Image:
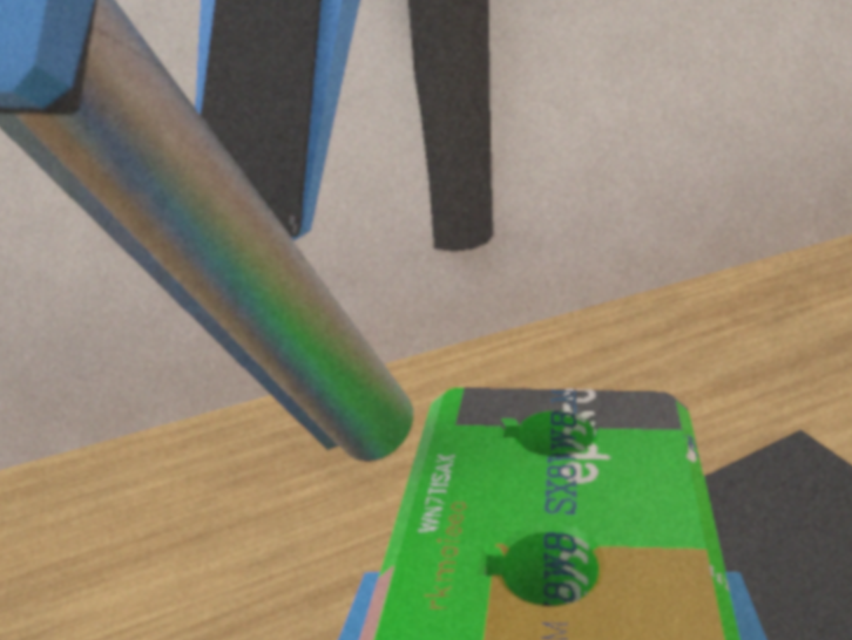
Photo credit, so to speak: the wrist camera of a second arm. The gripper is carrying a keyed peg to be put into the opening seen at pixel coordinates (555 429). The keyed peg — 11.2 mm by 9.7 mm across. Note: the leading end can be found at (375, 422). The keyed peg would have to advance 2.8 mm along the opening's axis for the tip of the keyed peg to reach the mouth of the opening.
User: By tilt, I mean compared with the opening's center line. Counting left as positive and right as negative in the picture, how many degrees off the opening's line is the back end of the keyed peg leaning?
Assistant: 14.9°
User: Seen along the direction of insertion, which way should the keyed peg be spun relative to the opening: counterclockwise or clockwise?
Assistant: It should be spun clockwise.
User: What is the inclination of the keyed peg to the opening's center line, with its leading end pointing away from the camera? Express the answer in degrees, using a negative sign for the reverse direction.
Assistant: 30.9
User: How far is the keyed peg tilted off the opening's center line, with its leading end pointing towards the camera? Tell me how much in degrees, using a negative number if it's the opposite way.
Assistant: -30.9
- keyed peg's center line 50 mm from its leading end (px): (151, 157)
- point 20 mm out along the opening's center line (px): (556, 284)
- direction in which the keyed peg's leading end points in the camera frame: [0.19, 0.65, 0.73]
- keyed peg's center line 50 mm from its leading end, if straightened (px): (349, 10)
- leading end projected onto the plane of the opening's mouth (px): (377, 442)
